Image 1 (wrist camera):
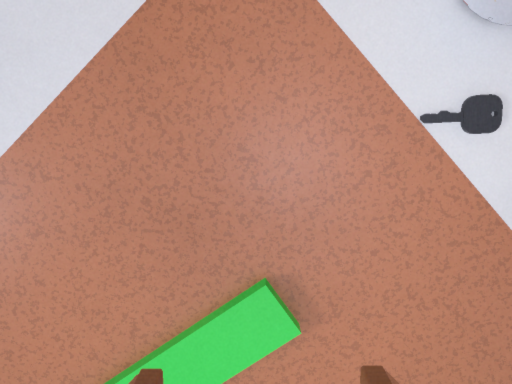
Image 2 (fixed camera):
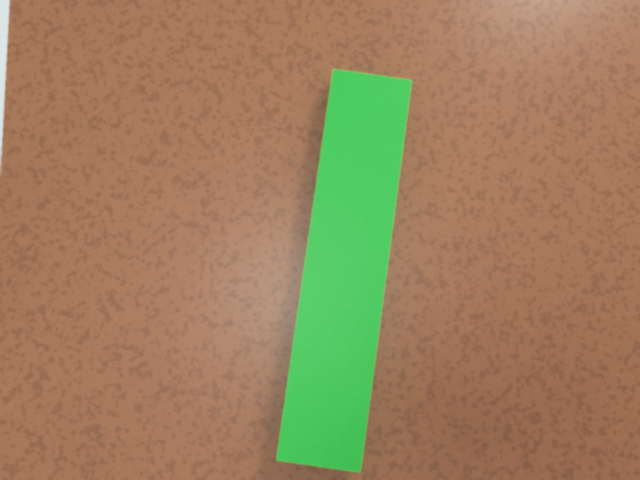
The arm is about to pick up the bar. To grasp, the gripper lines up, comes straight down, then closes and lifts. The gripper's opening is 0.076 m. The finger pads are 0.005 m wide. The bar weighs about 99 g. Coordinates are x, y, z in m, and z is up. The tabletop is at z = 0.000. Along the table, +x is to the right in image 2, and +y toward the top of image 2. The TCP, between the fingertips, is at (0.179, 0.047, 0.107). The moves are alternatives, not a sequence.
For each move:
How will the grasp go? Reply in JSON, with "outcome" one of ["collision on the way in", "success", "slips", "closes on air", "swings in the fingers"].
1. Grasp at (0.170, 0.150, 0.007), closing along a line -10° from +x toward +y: {"outcome": "success"}
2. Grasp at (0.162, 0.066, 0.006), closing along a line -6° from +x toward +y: {"outcome": "success"}
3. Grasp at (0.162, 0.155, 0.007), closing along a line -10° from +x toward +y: {"outcome": "success"}
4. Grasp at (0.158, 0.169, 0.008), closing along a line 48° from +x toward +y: {"outcome": "collision on the way in"}
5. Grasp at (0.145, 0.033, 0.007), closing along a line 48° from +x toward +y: {"outcome": "collision on the way in"}
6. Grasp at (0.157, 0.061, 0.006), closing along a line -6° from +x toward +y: {"outcome": "success"}
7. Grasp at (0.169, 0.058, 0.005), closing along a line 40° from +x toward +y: {"outcome": "slips"}
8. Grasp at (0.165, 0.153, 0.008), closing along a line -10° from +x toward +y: {"outcome": "success"}
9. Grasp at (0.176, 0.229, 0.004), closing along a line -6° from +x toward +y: {"outcome": "success"}
